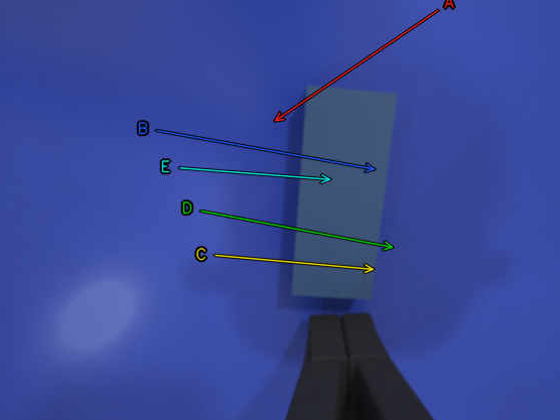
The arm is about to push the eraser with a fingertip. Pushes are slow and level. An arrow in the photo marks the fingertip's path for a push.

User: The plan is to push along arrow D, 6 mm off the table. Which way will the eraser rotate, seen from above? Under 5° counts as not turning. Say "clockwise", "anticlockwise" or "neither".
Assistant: anticlockwise
